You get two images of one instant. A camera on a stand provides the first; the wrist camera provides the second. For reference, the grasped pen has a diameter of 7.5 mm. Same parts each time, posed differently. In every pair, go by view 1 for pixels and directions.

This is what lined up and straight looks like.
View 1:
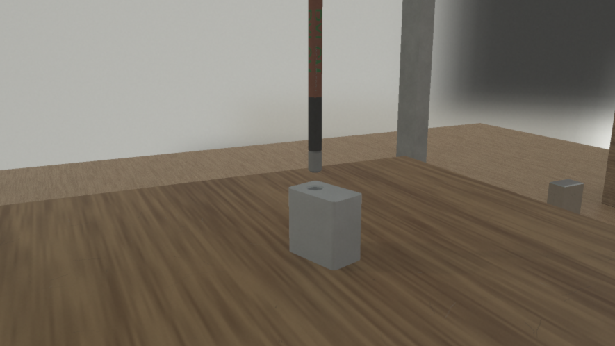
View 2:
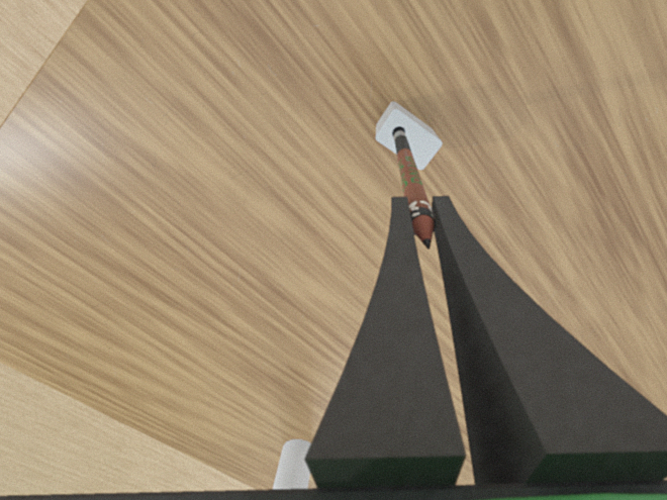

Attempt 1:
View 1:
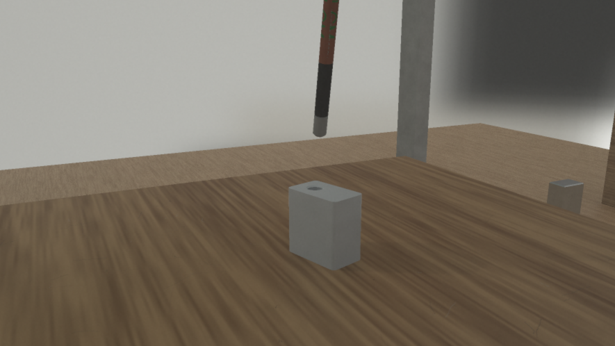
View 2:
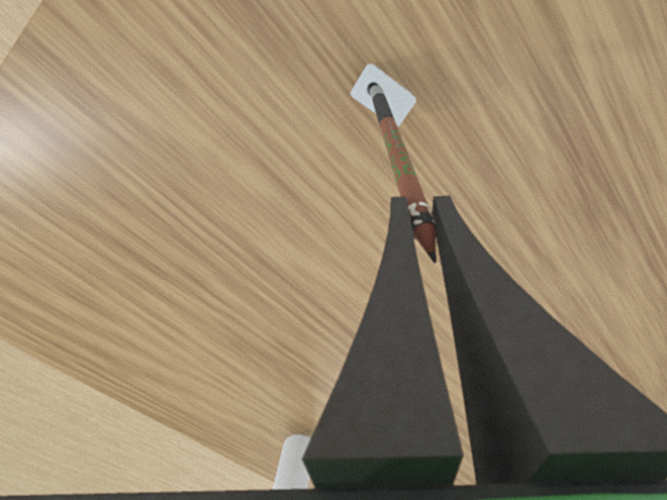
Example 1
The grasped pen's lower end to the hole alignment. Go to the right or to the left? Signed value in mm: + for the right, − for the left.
-2.4
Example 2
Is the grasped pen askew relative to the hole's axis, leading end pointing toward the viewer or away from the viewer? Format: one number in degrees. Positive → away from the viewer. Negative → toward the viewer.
16
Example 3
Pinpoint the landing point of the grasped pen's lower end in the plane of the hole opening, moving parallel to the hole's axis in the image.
(319, 187)
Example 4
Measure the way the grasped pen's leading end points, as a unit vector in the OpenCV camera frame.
[-0.07, 0.86, 0.51]

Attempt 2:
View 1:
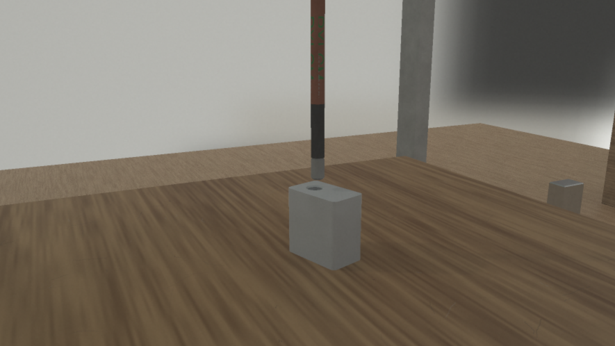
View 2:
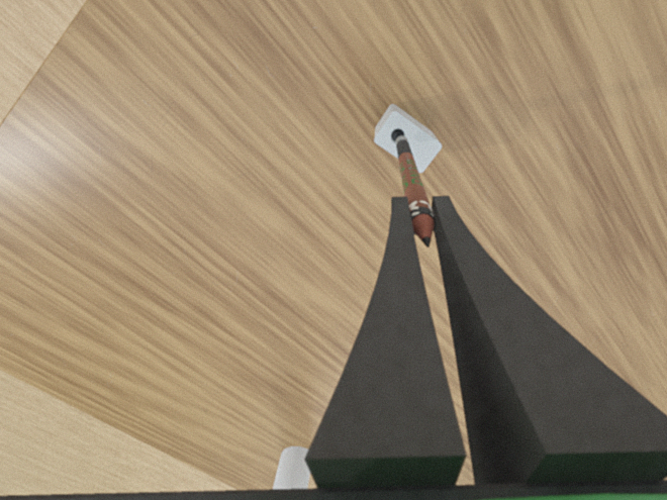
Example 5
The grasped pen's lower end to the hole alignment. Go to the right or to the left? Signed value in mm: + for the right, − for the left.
-1.5
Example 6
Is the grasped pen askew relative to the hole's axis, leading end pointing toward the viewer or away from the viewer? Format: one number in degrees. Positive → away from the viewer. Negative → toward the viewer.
-1
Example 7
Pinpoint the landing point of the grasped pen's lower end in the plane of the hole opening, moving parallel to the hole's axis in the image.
(317, 188)
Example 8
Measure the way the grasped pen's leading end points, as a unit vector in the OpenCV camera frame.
[0.00, 0.97, 0.24]

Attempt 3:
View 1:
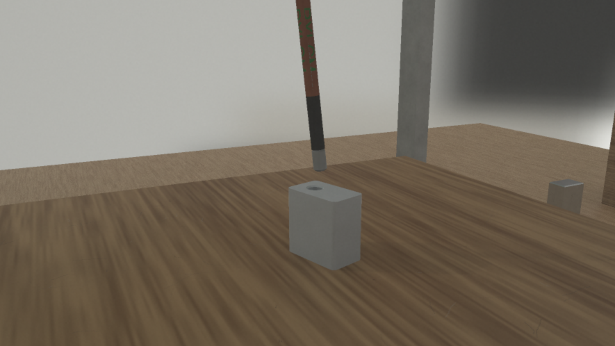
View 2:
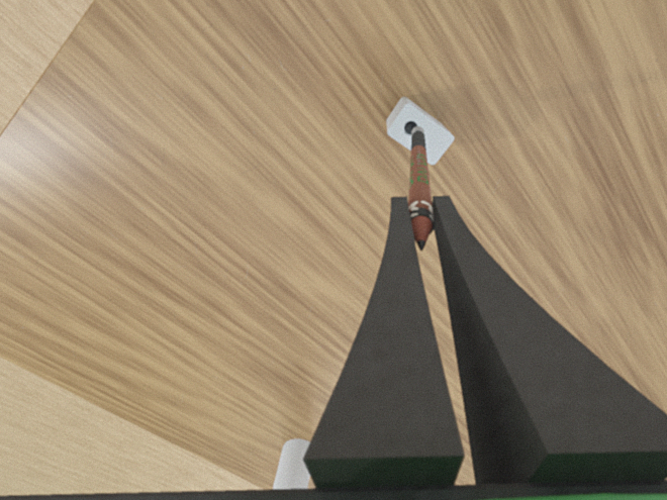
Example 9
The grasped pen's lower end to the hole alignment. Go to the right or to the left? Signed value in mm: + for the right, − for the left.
-3.0
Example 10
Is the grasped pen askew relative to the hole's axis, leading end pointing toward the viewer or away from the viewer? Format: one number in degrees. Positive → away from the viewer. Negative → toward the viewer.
0
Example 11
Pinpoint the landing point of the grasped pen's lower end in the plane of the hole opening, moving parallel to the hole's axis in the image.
(320, 188)
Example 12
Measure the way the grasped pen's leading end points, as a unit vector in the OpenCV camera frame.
[0.11, 0.96, 0.26]

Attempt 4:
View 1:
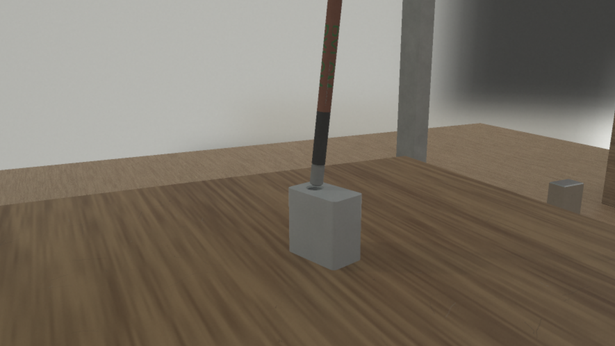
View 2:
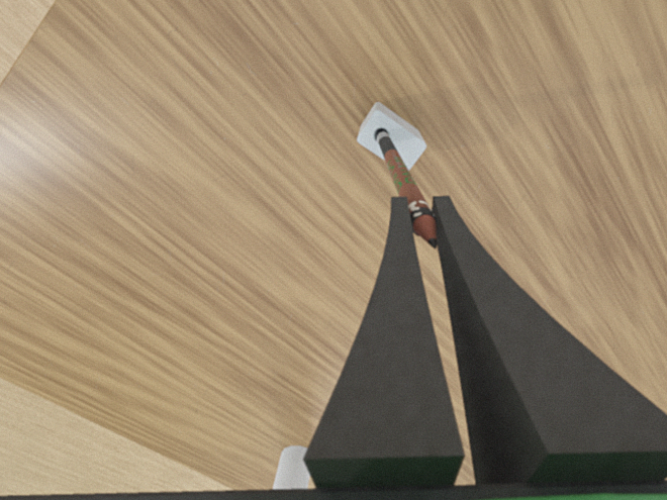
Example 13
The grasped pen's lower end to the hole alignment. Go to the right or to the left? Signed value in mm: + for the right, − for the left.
-0.7
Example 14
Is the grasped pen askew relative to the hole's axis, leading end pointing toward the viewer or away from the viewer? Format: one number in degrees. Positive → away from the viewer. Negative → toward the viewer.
1
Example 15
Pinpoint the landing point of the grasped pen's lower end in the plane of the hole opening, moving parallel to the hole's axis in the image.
(316, 188)
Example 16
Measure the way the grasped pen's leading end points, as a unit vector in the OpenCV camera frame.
[-0.09, 0.96, 0.27]
